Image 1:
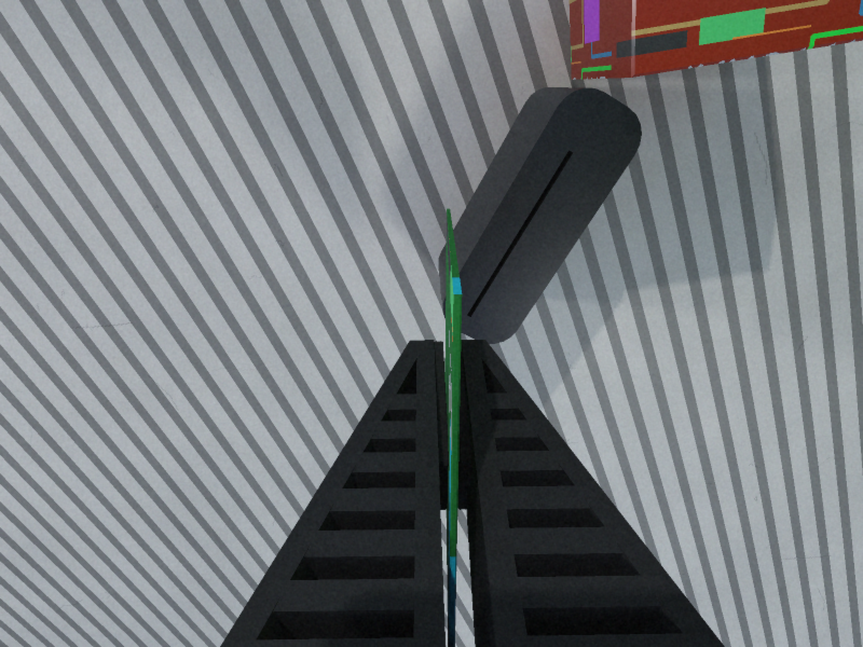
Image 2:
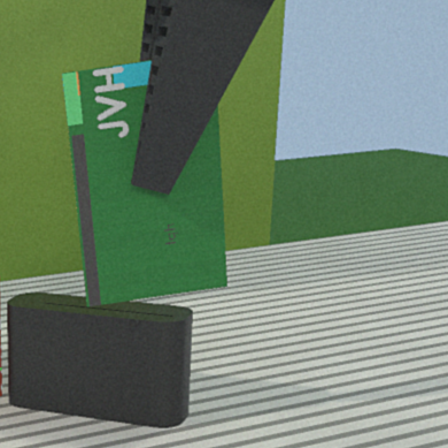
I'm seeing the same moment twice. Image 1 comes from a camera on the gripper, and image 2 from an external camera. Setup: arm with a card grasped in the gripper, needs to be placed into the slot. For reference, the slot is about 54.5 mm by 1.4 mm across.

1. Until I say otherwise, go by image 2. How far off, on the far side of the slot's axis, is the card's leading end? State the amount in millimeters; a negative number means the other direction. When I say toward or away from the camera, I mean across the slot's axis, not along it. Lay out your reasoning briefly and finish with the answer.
Image 2: leading end at [157, 296], slot at [106, 309]
Image 1: leading end at [447, 306], slot at [516, 239]
Let g be the gap along the axis, d the offset away from image 2's camera, and s the offset to the right in image 2
s ≈ 19.5 mm
In image 2 it looks 4.9 mm out along the axis: 0.96 g + 0.27 d - 0.01 s = 4.9
In image 1 it looks -25.8 mm across the axis (right is positive): 0.73 d - 0.68 s = -25.8
Solving: g = 10.1 mm, d = -17.2 mm
Final answer: -17.2

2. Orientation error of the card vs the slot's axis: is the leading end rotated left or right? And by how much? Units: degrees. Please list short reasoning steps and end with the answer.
Leading end at [157, 296]
50 mm back along its center line: [146, 165]
If it were straight, that would be at [161, 162]
The difference has a component of 14.7 px left
At about 2.77 px/mm, that's 14.7 / 2.77 = 5.3 mm
Its tail end leans asin(5.3 / 50) = 6° that way, so its leading end points right
Final answer: 6 degrees right

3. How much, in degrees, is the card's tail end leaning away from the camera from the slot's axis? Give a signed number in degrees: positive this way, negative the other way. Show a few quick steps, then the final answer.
If it were straight, the card would be seen about 75° from end-on
It's seen about 72° from end-on
Its tail end leans 75 - 72 = 3° toward the camera, so its leading end points away from the camera
Final answer: -3

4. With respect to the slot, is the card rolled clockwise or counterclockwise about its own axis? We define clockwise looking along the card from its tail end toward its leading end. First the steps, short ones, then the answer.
Across its leading end, its midline runs from [90, 306] to [223, 287]
Matched to the slot, that would run from [94, 295] to [223, 297]
So it's rolled about 28° counterclockwise
Final answer: counterclockwise

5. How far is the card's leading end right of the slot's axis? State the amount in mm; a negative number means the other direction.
19.5

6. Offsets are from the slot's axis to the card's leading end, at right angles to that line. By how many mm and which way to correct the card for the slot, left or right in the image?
19.5 mm left
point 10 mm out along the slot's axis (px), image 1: [522, 249]
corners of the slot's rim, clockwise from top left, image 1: [567, 153], [571, 155], [472, 314], [468, 312]
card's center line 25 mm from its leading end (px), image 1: [448, 337]
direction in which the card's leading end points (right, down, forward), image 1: [0.02, -0.31, 0.95]
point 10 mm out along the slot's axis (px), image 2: [107, 284]
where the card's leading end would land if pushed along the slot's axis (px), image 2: [156, 321]
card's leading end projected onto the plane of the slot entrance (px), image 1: [445, 293]
